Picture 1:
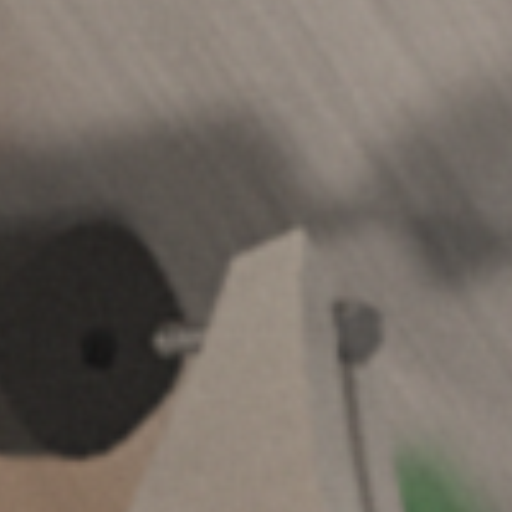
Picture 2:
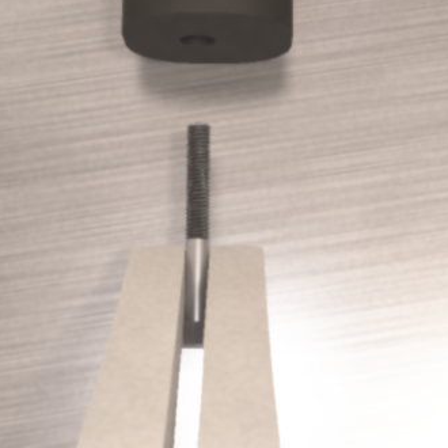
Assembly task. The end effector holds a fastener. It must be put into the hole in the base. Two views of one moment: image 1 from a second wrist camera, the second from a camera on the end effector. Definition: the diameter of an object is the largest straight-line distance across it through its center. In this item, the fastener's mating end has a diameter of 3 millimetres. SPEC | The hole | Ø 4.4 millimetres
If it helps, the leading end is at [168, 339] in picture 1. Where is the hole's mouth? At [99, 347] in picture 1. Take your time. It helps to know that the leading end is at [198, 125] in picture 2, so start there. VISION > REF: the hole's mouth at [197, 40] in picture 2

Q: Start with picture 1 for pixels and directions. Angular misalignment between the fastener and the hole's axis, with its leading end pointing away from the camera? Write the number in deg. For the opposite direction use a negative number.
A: 0
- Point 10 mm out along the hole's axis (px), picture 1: [162, 345]
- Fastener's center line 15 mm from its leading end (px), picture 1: [274, 335]
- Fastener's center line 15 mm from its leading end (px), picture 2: [197, 250]
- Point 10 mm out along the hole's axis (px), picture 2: [196, 120]
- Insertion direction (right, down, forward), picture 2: [0.00, -0.97, 0.23]
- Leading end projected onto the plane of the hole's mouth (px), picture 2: [200, 41]
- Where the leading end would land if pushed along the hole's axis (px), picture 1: [101, 342]
